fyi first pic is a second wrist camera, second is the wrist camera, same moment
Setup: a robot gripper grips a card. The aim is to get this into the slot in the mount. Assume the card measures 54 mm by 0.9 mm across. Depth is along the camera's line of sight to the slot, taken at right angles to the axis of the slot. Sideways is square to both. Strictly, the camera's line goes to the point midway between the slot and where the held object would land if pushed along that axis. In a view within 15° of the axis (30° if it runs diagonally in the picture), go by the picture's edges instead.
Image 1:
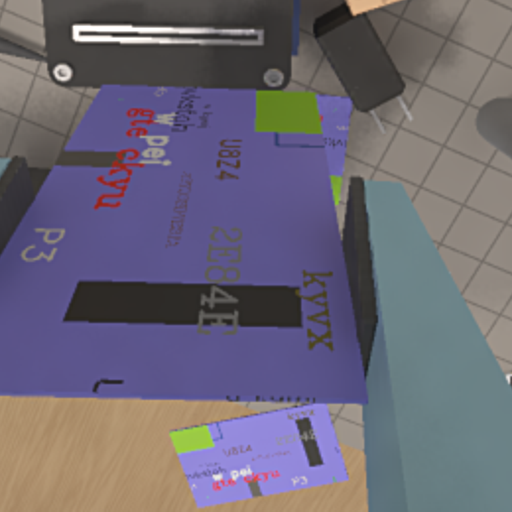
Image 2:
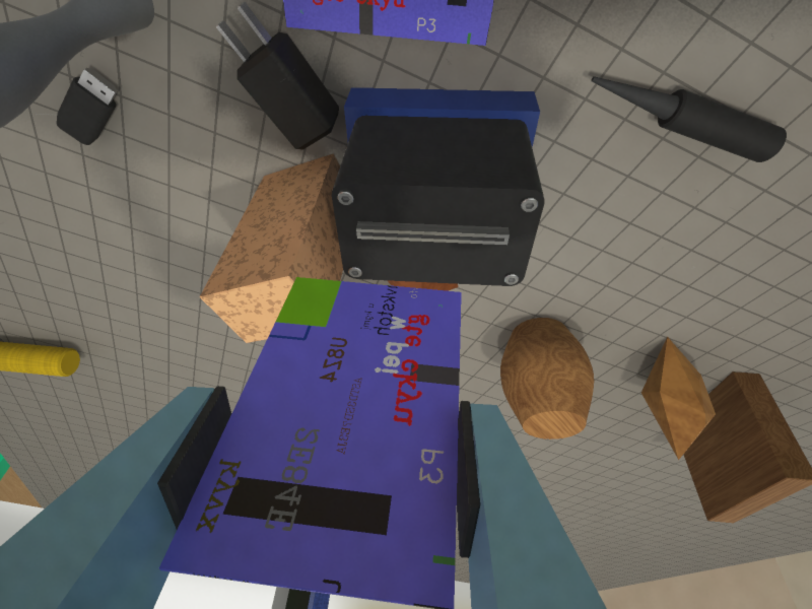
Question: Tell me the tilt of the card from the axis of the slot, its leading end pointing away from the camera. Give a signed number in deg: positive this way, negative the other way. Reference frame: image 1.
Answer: -4
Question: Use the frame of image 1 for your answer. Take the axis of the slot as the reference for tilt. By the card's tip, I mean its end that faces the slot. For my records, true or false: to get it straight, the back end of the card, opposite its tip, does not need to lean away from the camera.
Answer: True
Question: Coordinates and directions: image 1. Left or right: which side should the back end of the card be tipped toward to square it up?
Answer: Left
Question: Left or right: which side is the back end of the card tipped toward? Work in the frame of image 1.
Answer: Right
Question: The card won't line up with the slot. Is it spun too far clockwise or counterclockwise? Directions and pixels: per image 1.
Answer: It's spun 2° too far clockwise.
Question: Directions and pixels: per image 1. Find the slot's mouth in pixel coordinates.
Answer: (168, 35)
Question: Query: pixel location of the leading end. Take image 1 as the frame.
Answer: (209, 89)
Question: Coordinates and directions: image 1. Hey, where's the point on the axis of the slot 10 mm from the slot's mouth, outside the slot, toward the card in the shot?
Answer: (161, 44)
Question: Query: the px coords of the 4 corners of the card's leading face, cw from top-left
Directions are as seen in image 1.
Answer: (108, 84), (310, 91), (309, 94), (108, 87)
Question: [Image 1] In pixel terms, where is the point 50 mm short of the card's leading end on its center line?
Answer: (184, 212)
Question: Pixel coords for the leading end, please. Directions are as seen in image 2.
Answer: (378, 285)
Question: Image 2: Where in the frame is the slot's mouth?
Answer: (431, 236)
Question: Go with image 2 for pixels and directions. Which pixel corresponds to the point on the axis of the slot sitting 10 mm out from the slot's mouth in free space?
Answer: (430, 254)
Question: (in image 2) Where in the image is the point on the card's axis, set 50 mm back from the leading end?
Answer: (345, 417)
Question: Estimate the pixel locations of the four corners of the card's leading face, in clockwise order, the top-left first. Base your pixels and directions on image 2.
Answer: (300, 277), (457, 291), (456, 293), (301, 279)
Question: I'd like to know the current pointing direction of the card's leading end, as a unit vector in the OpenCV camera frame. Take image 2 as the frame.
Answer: [0.11, -0.66, 0.74]
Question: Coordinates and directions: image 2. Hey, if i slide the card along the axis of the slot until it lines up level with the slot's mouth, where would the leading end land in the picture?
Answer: (388, 223)
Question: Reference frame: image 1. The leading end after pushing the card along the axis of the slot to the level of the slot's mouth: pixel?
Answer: (222, 53)
